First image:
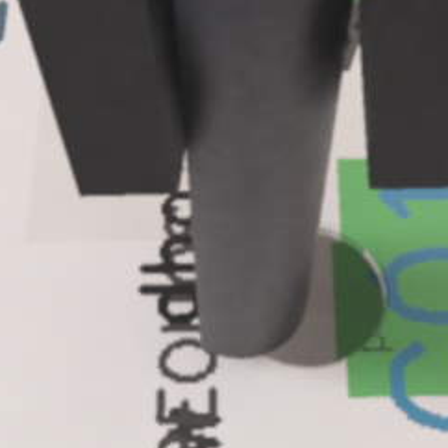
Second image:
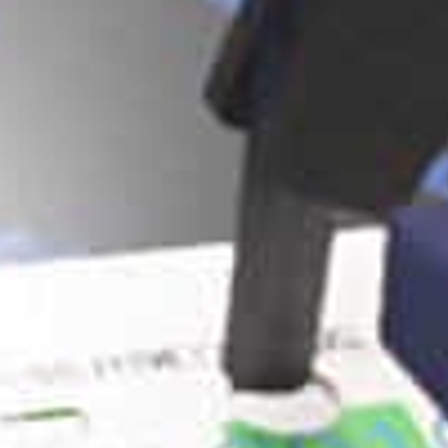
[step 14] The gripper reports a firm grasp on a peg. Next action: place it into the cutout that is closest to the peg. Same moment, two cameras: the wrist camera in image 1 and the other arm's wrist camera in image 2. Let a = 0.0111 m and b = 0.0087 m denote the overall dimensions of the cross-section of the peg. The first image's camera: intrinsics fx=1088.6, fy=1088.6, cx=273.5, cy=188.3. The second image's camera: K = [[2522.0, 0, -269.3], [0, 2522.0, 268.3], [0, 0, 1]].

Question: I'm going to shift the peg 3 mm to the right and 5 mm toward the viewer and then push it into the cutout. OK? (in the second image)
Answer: Not yet. Tilt the peg's top 3° away from the viewer, pivoting on its lower end. Then make that move, and push it straight in.
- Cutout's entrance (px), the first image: (309,292)
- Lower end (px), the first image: (240,295)
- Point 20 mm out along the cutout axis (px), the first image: (312,173)
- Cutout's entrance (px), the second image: (285,397)
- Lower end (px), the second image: (266,366)
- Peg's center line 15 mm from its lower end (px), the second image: (281,261)
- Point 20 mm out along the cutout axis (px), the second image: (303,250)
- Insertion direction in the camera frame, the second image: [0.02, 0.84, 0.55]
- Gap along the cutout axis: 0 mm
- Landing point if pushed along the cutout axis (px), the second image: (266,369)
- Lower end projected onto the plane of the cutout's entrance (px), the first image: (241,297)
